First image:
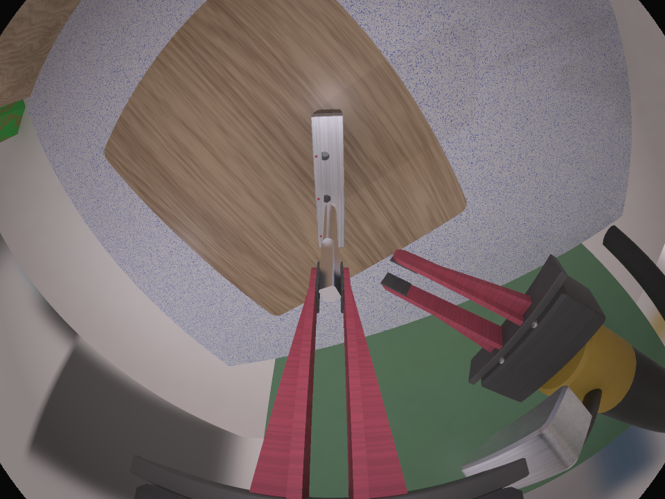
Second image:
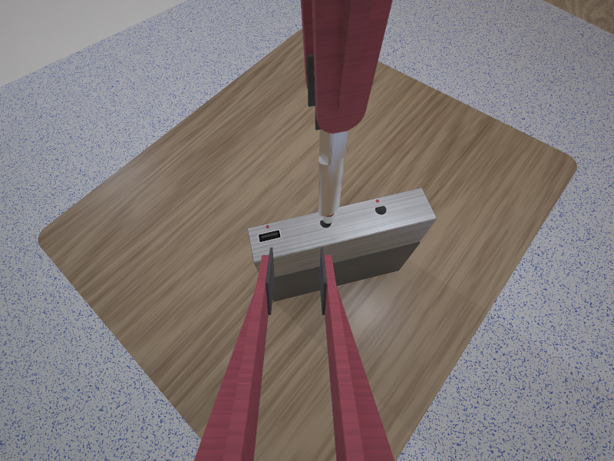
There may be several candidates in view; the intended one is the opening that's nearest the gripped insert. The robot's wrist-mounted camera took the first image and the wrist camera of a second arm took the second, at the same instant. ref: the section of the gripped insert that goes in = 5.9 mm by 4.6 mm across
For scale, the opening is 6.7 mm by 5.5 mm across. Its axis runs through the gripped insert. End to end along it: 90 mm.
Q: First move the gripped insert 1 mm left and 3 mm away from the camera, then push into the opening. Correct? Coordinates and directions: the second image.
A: Not yet. Twist the gripped insert 22° clockwise, as seen from its back end. Then make that move, and slide it straight in.

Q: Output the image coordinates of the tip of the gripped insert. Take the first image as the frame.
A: (331, 204)

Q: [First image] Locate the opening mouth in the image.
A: (326, 198)

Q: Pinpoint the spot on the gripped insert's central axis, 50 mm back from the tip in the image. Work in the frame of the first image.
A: (330, 242)

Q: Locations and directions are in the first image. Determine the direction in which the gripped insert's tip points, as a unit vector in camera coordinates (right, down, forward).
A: [0.00, -0.58, 0.82]

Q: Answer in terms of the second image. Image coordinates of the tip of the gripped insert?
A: (328, 219)

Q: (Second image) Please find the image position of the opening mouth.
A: (325, 222)

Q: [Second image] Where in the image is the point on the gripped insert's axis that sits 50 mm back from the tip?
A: (332, 162)

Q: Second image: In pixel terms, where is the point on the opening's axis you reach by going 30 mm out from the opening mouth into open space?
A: (327, 195)

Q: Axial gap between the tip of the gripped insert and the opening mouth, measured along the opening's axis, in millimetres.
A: 11 mm

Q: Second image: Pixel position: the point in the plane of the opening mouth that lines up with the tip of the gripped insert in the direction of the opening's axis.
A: (327, 227)

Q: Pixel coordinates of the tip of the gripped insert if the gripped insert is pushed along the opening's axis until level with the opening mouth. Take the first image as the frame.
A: (331, 198)
